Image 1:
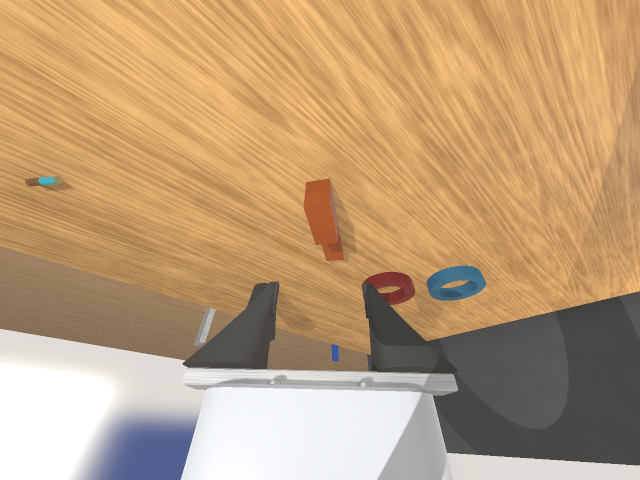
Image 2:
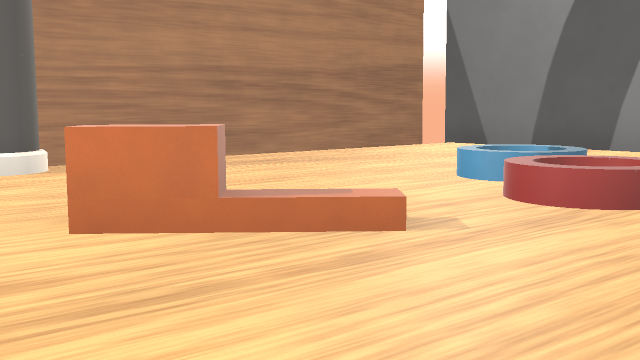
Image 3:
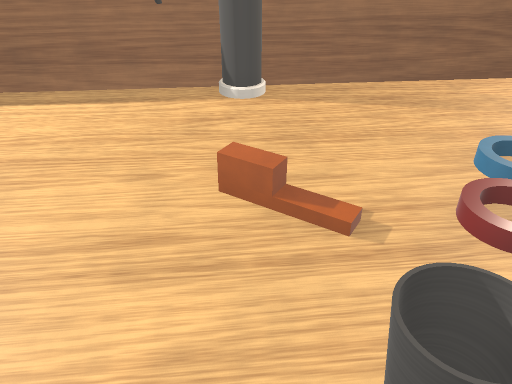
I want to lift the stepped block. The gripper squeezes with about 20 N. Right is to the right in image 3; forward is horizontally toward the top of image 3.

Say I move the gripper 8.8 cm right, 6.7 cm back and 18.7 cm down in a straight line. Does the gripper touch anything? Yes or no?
Yes
